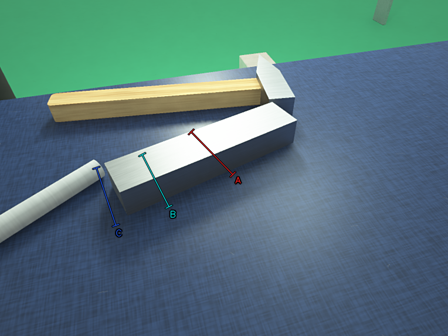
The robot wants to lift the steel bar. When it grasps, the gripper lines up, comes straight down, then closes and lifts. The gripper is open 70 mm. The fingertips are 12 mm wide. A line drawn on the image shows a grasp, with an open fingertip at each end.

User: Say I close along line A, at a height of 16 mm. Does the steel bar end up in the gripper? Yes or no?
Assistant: Yes
